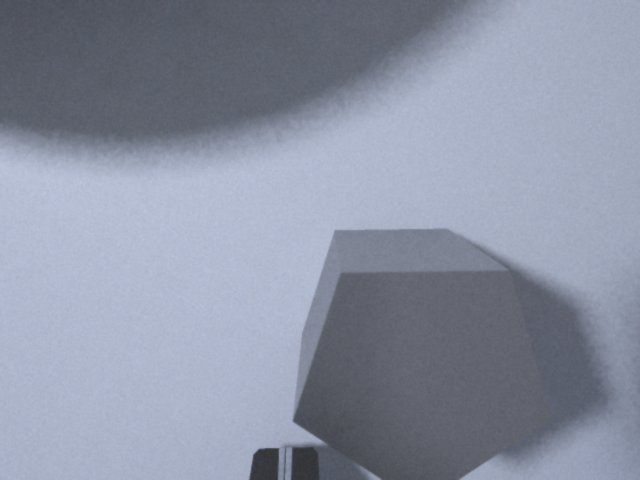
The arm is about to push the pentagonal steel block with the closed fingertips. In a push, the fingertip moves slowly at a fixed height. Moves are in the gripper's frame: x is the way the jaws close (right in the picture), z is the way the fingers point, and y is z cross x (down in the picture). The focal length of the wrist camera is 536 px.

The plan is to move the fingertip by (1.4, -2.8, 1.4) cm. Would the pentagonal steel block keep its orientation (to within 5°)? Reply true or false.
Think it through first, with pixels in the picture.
The push goes from (286, 453) to (344, 319).
In the picture, it goes mostly up.
The center of mass is at (403, 334). Projected to the push's height, it's at (393, 312).
The push's line passes left of the center of mass.
Pushing up, left of the center of mass, turns it clockwise.
Answer: false

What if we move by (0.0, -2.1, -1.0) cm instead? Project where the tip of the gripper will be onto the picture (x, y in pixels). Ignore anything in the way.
(277, 438)

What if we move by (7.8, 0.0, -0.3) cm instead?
(637, 458)
